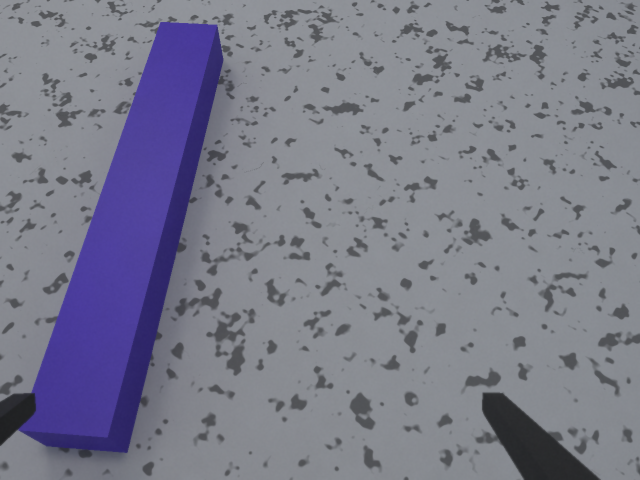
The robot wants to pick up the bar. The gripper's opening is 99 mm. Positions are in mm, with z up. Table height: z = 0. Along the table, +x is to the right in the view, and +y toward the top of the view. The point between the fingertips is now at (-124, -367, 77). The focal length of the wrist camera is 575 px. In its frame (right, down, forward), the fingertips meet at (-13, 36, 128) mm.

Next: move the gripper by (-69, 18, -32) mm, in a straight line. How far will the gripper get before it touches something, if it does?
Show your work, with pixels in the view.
Path of the gripper's tip: (259, 401) to (29, 372)
Height above the table: 77 mm to 44 mm
Nothing is in the way.
Answer: All the way

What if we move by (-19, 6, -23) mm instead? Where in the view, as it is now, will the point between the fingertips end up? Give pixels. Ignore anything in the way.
(197, 404)

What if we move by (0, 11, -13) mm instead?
(266, 374)
